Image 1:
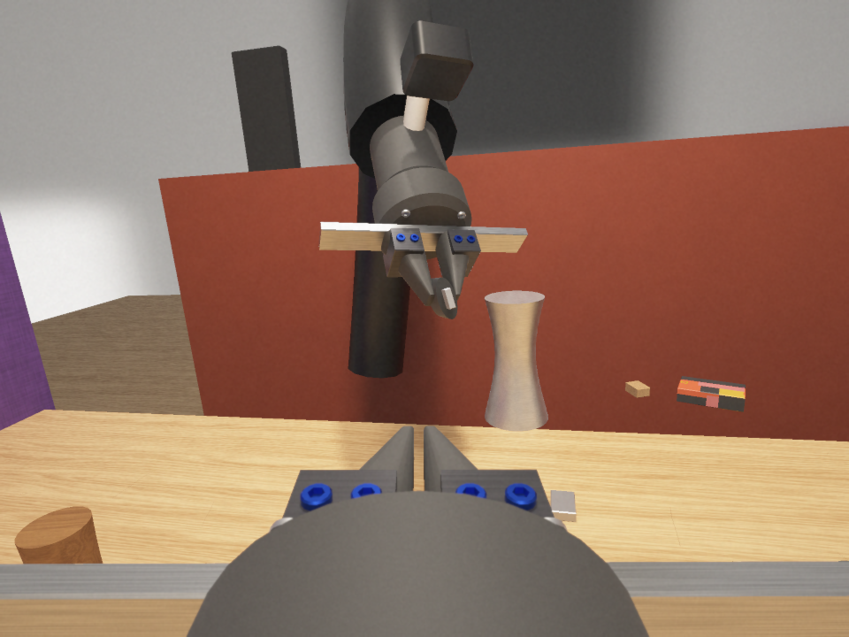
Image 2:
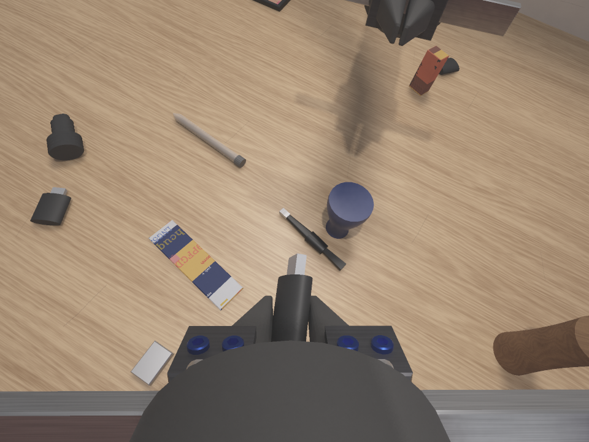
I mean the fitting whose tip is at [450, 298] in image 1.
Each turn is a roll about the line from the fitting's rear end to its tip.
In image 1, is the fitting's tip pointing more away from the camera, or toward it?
toward
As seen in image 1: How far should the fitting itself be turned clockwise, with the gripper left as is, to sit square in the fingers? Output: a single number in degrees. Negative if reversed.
16
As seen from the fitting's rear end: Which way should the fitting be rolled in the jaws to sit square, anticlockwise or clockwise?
anticlockwise
